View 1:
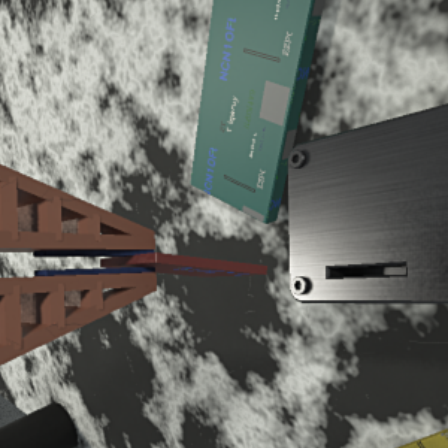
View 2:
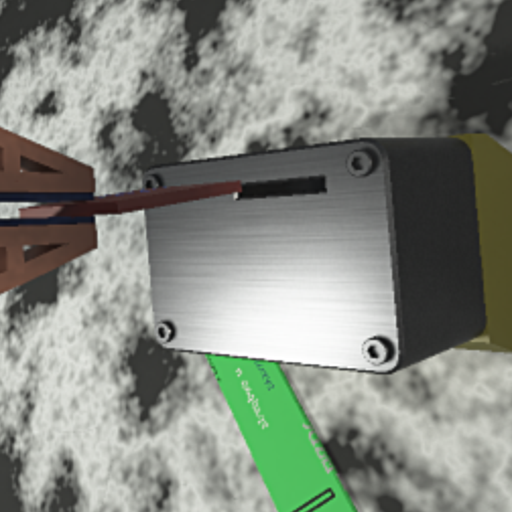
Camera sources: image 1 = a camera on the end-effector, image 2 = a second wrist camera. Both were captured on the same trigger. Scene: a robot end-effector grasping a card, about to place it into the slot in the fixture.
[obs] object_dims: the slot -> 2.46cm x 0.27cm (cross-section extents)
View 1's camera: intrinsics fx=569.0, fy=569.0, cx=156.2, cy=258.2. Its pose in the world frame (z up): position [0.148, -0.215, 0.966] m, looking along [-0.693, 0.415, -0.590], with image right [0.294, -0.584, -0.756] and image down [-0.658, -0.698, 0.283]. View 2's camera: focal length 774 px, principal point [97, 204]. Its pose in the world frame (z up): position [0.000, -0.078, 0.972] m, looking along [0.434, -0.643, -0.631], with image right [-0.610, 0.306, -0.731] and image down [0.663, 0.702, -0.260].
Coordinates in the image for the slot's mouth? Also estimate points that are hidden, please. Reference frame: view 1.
[363, 271]
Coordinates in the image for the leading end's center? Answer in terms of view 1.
[233, 271]
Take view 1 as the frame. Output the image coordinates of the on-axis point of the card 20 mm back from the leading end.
[169, 265]
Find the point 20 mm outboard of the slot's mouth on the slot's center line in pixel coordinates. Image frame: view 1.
[319, 269]
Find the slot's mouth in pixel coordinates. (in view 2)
[277, 188]
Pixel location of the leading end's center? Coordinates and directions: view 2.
[189, 190]
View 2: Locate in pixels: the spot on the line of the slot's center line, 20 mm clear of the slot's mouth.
[223, 192]
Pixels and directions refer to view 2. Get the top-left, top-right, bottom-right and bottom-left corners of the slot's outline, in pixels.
[235, 186], [323, 178], [324, 190], [236, 197]
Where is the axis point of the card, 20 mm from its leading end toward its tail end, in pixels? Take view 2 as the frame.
[116, 202]
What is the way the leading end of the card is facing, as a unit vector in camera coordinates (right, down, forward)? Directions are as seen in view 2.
[0.71, -0.12, 0.70]
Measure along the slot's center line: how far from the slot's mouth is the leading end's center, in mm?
42 mm
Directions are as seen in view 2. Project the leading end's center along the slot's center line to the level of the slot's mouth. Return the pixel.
[313, 181]
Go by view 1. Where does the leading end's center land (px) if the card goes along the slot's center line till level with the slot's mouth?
[334, 275]
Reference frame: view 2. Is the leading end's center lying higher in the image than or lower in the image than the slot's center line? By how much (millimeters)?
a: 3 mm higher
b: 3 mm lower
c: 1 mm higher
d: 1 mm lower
c
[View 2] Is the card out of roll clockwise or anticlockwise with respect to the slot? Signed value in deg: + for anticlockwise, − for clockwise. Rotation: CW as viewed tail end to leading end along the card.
0
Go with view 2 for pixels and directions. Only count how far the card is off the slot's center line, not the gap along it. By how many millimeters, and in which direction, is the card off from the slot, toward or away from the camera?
10 mm toward the camera
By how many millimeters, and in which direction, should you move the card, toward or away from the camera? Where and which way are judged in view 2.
10 mm away from the camera
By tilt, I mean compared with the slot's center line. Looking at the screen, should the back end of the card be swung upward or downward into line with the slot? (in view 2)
upward
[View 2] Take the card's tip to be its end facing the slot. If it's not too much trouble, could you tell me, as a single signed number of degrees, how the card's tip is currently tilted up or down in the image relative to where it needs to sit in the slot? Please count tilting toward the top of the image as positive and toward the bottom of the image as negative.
+3°
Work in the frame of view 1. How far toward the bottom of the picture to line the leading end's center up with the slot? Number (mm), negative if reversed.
-2
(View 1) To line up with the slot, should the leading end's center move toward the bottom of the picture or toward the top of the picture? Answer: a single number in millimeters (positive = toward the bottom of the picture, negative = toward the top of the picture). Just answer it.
-2
